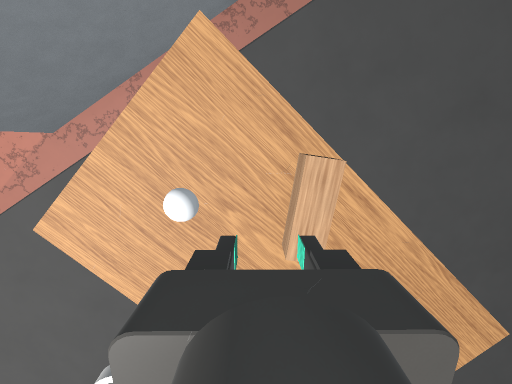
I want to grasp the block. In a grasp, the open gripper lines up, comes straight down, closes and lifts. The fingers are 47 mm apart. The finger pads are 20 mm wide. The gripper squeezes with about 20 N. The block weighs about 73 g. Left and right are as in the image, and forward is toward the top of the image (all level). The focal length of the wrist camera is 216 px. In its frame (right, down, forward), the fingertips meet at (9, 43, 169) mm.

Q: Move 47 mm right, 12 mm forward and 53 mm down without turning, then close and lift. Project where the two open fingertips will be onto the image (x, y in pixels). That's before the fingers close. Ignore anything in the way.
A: (287, 210) and (334, 209)

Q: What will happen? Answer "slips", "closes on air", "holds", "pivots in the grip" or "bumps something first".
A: holds
